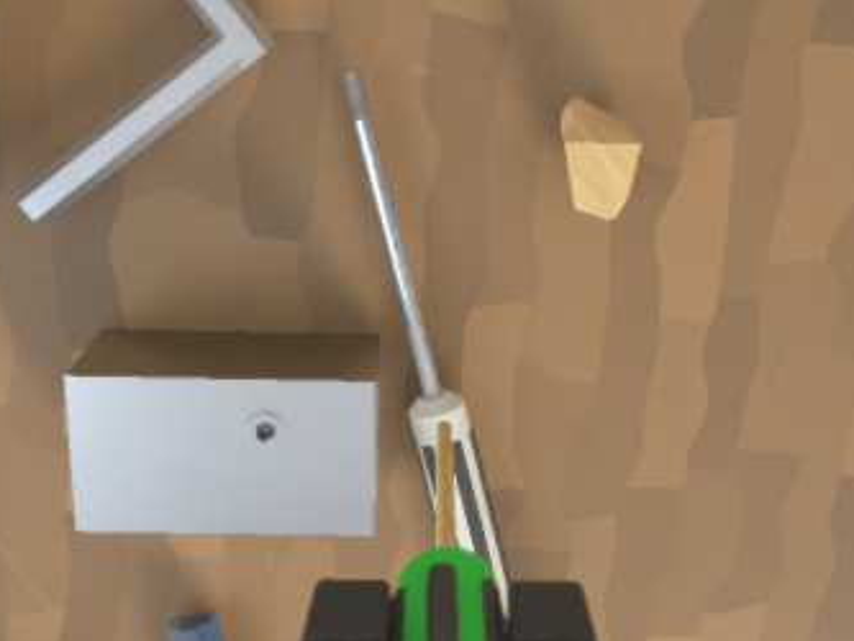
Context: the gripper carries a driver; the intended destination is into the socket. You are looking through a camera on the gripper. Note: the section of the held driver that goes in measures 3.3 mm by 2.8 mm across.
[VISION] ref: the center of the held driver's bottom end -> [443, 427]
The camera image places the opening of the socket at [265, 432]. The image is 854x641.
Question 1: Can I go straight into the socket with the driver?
No. Tilt the driver's back end 2 degrees to the far side, pivoting on its tip. Shift the driver 3.54 cm left and 1.14 cm to the far side. Then push it straight in.

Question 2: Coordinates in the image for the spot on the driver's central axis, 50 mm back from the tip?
[446, 532]

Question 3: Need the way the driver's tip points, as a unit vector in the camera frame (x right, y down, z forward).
[-0.02, -0.30, 0.95]

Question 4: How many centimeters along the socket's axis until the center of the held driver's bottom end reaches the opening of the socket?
1.29 cm

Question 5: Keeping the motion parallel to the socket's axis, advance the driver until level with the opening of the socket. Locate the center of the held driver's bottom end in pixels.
[442, 404]

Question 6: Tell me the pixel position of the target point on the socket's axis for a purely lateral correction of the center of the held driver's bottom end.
[257, 456]

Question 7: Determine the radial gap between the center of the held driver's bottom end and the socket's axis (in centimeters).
3.72 cm
